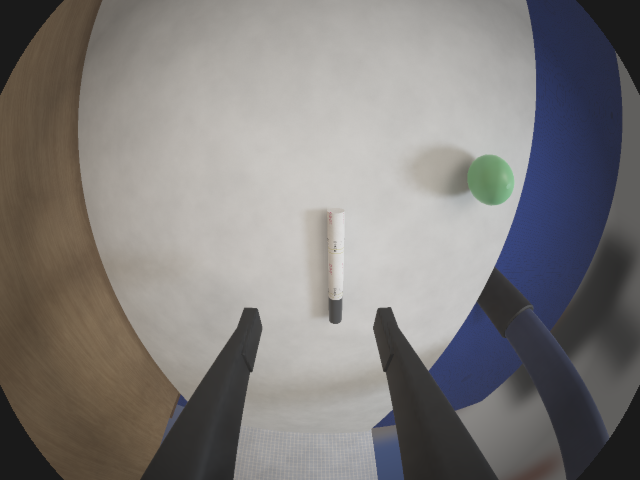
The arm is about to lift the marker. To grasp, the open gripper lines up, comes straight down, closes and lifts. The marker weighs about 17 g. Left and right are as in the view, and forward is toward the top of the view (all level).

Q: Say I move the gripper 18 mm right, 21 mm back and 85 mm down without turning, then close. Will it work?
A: No.
